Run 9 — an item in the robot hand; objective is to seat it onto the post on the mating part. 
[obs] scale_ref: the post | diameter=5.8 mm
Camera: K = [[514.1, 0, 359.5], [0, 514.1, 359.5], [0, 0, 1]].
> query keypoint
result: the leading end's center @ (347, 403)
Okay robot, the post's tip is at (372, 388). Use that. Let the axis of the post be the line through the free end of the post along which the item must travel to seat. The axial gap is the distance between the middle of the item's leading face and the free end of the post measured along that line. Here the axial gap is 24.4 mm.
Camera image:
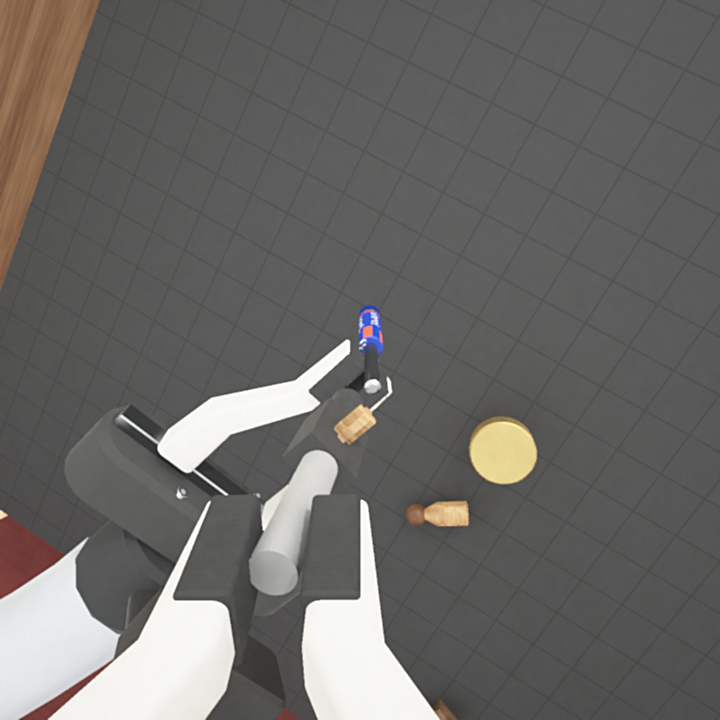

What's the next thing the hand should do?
Tilt the item's back end 8° to the right and 7° away from the viewer, pivoting on its leading end. Shift the item 8 mm to the right and 7 mm away from the viewer. Then slide it straight on.
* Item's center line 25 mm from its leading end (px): (331, 438)
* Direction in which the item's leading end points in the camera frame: [0.14, -0.29, 0.95]
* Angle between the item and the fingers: 11°
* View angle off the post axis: 27°
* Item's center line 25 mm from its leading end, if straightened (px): (345, 449)
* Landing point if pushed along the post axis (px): (349, 369)
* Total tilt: 11°
